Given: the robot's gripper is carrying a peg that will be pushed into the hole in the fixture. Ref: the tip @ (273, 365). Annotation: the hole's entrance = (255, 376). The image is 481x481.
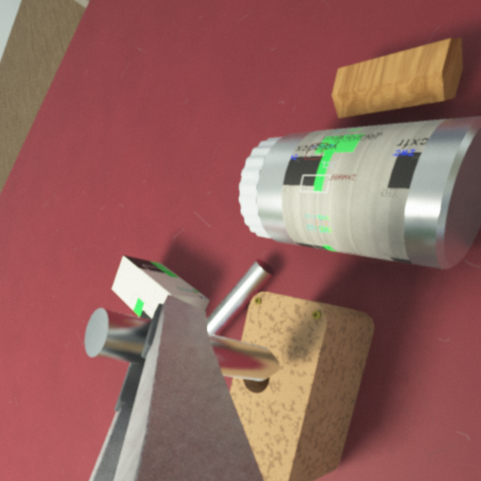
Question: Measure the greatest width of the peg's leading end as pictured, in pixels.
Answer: 16
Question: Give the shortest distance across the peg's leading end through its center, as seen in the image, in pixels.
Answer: 13
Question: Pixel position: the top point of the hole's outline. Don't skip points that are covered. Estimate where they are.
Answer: (254, 359)
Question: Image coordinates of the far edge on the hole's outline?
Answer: (242, 376)
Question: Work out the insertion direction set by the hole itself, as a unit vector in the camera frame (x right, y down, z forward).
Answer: [0.71, 0.07, 0.70]
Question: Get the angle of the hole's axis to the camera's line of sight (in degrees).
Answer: 37
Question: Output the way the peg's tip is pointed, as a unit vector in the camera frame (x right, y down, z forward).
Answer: [0.74, 0.20, 0.64]
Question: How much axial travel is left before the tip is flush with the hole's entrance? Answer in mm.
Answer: 9 mm
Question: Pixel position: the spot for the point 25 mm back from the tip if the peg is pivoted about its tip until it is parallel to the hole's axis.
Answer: (238, 367)
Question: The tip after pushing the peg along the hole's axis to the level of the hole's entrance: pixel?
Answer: (283, 365)
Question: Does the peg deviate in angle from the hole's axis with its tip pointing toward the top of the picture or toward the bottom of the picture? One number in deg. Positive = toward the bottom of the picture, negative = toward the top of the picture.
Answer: 8
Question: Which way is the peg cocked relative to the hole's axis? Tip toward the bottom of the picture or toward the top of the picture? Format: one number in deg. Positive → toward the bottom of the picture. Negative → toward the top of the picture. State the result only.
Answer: 8
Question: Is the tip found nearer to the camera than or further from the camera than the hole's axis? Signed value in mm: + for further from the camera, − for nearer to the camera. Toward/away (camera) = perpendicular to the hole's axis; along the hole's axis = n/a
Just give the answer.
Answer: -17
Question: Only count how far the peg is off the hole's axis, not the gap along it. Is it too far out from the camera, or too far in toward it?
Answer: Too far in toward the camera, 17 mm.
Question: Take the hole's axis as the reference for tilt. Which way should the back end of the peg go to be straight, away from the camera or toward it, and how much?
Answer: Toward the camera, 2 degrees.
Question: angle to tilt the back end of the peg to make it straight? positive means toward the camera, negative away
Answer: +2°
